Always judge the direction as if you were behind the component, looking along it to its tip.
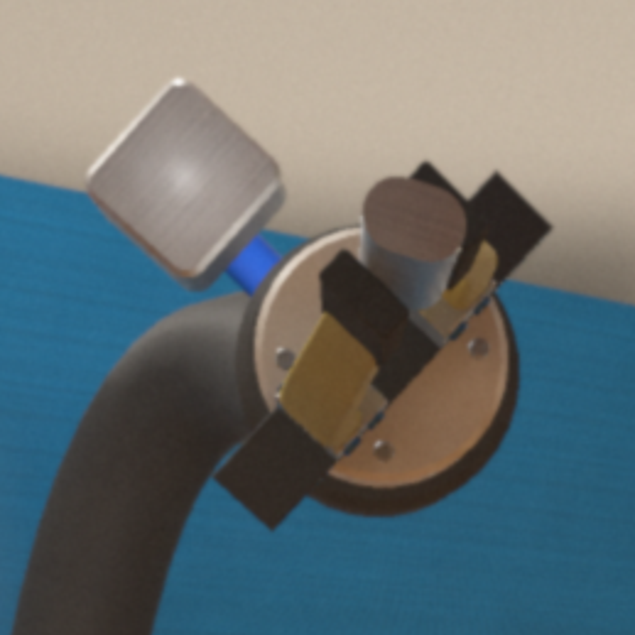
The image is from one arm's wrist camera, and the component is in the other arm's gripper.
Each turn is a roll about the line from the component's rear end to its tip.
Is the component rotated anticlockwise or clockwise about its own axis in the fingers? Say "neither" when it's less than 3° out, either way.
clockwise
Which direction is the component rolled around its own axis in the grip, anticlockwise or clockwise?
clockwise
